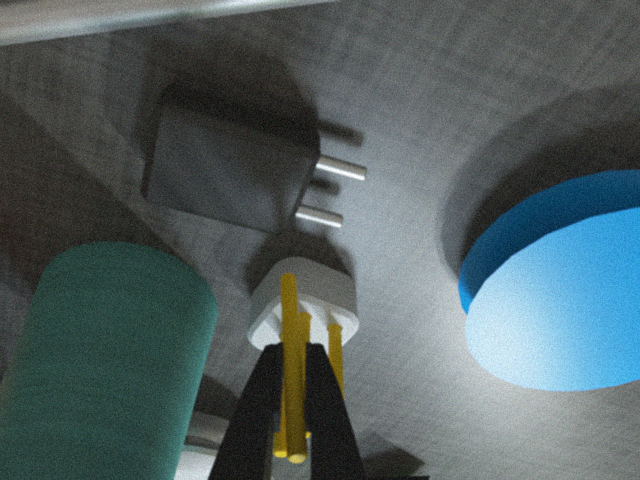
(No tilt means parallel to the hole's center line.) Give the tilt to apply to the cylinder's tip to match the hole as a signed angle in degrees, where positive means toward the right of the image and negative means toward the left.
+4°
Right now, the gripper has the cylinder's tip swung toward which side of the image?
Left
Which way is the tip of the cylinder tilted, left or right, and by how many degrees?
Left, 4 degrees
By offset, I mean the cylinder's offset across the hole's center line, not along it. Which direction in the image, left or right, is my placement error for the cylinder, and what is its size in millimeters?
Left, 9.9 mm
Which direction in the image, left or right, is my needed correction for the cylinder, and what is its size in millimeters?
Right, 9.9 mm
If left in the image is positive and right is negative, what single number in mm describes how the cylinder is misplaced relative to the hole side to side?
+9.9 mm
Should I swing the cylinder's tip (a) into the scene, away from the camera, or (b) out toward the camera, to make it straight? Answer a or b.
b
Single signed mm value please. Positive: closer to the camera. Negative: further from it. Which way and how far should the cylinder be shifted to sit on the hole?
-39.6
